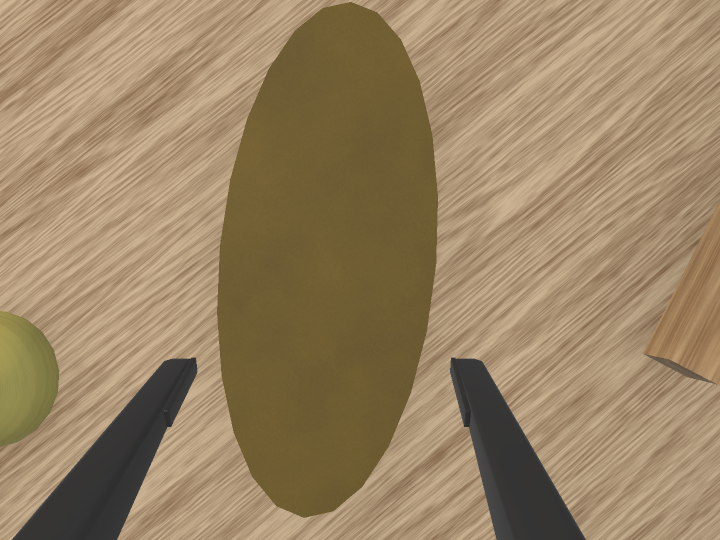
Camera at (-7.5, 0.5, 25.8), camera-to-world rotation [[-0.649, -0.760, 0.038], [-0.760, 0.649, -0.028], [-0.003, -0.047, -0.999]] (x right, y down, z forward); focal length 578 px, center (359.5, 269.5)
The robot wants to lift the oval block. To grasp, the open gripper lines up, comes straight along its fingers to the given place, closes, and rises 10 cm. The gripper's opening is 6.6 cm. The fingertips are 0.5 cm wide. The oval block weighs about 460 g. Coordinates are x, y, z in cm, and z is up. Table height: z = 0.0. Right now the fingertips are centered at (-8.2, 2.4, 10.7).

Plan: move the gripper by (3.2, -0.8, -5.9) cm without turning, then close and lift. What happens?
The fingers miss it, and close on air.

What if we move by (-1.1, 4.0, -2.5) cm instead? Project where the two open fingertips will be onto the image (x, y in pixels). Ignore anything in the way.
(143, 468) and (361, 468)

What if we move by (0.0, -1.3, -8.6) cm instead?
(281, 319) and (442, 319)

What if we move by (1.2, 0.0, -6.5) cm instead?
(226, 319) and (402, 319)

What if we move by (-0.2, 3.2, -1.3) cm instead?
(126, 439) and (360, 440)

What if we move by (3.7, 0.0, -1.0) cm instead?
(124, 260) and (358, 260)

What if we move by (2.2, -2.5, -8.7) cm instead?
(268, 260) and (427, 259)
